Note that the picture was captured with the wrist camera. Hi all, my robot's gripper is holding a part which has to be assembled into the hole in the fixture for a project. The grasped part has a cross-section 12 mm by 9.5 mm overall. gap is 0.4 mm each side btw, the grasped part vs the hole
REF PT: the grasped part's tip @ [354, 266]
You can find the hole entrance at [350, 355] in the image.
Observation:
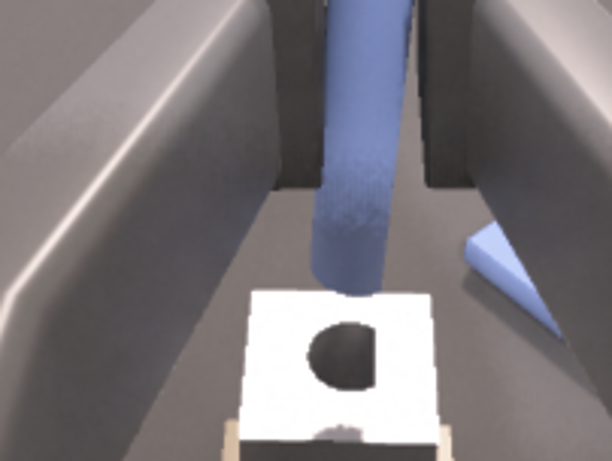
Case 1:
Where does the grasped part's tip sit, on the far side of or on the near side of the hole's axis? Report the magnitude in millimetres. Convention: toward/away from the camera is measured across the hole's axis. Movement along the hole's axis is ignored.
1.3 mm to the near side

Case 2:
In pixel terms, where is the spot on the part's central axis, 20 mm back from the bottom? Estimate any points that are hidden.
[365, 155]

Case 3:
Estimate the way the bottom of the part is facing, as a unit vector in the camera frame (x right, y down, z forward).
[-0.05, 0.82, 0.56]

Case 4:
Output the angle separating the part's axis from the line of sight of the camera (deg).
43

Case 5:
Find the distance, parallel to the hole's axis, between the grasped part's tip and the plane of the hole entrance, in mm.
19.8 mm

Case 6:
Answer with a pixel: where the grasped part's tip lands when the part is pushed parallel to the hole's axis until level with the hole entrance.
[351, 363]

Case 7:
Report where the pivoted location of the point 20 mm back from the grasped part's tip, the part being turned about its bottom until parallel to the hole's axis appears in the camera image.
[358, 153]
